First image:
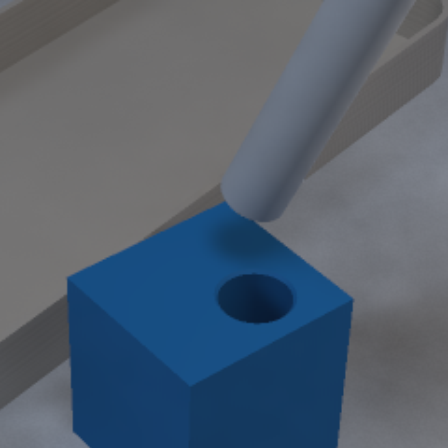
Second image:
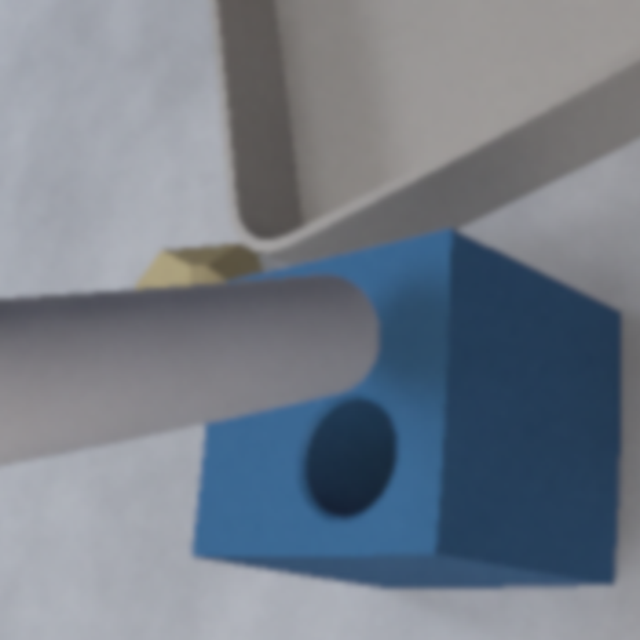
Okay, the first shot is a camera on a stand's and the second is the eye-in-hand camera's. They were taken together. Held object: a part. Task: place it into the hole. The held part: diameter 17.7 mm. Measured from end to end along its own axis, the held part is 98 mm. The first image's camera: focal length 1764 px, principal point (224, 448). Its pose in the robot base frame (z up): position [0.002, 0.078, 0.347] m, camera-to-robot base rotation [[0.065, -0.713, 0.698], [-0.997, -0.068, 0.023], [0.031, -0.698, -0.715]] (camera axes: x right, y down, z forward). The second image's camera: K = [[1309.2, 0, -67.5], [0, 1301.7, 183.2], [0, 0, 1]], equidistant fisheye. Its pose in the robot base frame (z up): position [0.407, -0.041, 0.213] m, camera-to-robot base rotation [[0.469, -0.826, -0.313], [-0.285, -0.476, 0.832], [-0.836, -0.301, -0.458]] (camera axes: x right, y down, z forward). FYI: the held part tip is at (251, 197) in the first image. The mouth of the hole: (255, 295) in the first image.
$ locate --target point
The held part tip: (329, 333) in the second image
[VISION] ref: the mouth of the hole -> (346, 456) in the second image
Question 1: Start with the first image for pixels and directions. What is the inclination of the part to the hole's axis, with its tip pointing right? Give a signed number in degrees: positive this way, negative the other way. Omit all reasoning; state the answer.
-21
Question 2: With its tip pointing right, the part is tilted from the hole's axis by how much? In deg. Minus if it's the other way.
-21
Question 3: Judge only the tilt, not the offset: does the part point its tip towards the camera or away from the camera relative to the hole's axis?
Away
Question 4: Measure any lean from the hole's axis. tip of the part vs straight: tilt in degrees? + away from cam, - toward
+7°
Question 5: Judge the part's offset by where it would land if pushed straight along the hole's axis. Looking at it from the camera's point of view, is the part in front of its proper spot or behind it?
behind
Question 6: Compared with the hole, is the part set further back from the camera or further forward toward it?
Further back
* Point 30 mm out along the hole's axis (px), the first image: (261, 200)
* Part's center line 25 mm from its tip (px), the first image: (291, 130)
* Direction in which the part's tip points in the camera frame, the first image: [-0.38, 0.54, 0.75]
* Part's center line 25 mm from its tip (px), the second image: (236, 348)
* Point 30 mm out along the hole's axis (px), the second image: (212, 421)
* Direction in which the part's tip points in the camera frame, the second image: [0.73, 0.02, 0.69]
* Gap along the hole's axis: 17.3 mm
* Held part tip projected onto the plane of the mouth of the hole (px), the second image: (401, 359)
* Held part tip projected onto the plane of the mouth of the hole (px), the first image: (248, 250)
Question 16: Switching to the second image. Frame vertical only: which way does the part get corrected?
Toward the bottom
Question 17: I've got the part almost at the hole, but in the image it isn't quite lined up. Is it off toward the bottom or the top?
top
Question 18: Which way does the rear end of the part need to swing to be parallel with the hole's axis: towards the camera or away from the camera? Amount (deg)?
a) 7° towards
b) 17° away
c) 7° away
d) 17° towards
b
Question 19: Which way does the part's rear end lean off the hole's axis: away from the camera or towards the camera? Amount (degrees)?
17° towards
